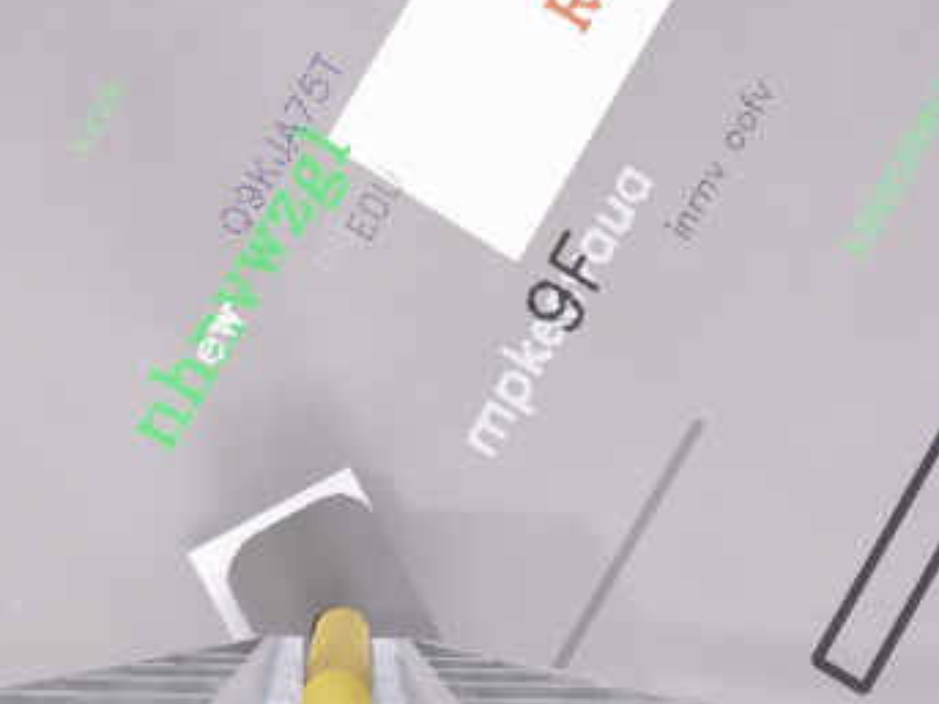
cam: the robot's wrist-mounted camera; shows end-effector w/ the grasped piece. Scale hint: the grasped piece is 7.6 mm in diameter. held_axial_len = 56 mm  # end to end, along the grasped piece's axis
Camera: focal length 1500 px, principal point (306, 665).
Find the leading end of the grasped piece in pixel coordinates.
(341, 633)
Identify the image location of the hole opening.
(338, 634)
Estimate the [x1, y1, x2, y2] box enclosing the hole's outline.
[311, 607, 366, 662]
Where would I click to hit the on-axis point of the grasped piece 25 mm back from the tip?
(339, 660)
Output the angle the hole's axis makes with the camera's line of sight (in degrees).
7.0
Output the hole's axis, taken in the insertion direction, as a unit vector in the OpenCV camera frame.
[-0.10, 0.00, 1.00]
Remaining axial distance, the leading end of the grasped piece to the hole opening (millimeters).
Unclear when looking along the axis: probably 0 to 10 mm. A look from the side would settle it.
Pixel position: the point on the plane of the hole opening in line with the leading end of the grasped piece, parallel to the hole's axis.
(338, 634)
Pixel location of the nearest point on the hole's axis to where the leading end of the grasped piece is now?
(341, 634)
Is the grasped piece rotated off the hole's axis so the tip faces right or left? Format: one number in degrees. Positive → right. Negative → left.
7.5
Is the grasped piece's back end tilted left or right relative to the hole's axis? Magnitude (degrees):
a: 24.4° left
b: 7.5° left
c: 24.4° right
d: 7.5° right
b
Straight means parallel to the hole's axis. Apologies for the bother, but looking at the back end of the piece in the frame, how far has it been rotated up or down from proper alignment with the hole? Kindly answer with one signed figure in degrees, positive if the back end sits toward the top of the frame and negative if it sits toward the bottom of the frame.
-9.0°
